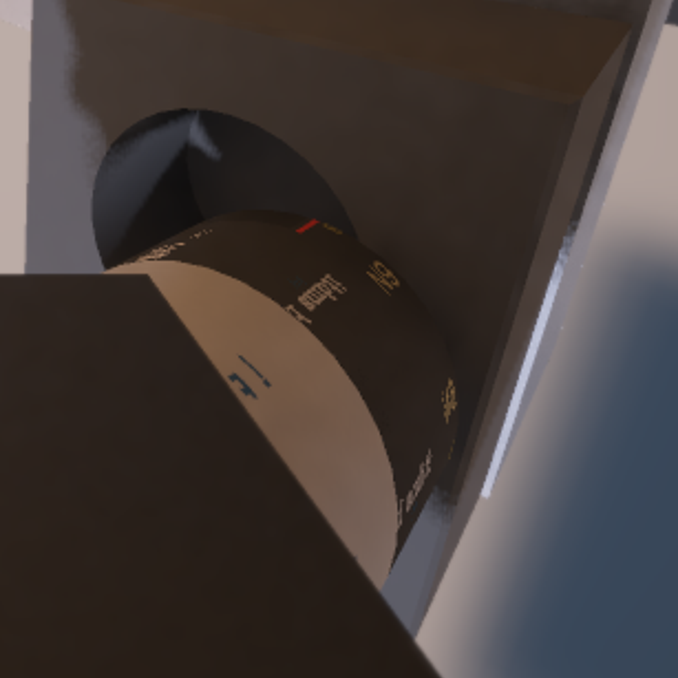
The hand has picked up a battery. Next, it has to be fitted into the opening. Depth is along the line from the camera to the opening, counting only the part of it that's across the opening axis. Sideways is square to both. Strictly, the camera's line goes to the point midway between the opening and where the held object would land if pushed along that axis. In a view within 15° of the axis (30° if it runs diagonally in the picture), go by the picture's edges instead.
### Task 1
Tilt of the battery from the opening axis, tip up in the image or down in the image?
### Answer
Down

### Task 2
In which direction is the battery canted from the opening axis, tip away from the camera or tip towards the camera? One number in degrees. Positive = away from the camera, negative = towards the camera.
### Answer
9

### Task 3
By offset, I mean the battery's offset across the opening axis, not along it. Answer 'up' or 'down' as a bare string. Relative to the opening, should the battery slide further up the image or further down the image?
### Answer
up

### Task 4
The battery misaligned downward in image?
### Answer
Yes

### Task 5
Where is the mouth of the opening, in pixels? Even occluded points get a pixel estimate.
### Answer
[212, 252]

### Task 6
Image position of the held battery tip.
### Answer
[281, 363]

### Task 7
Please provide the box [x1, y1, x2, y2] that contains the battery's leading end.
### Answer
[145, 208, 458, 521]

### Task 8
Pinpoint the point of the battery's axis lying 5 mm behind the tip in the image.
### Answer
[262, 381]

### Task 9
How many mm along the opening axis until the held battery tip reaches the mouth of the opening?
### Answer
3 mm

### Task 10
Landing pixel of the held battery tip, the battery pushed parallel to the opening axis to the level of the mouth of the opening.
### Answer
[293, 350]

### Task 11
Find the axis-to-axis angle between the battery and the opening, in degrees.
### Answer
10°
